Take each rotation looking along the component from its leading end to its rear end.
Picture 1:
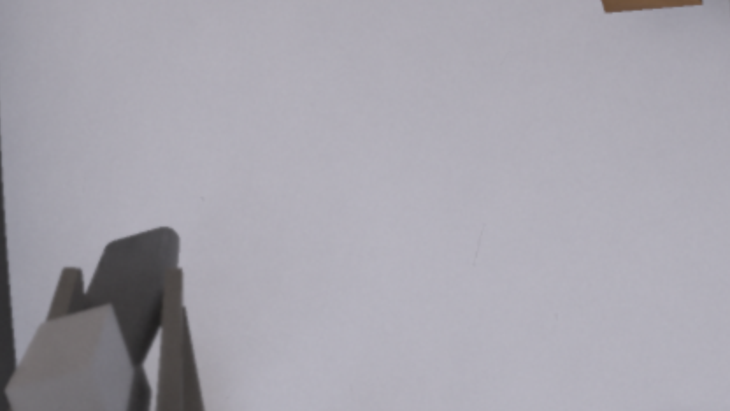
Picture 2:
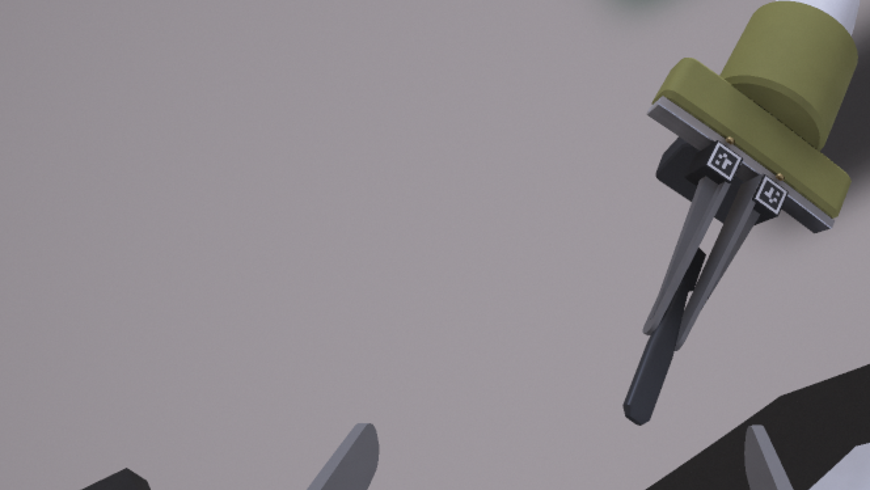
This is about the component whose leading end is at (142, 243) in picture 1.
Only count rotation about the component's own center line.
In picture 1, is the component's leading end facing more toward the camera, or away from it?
Away
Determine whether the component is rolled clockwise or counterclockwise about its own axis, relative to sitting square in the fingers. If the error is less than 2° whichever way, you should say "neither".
Clockwise
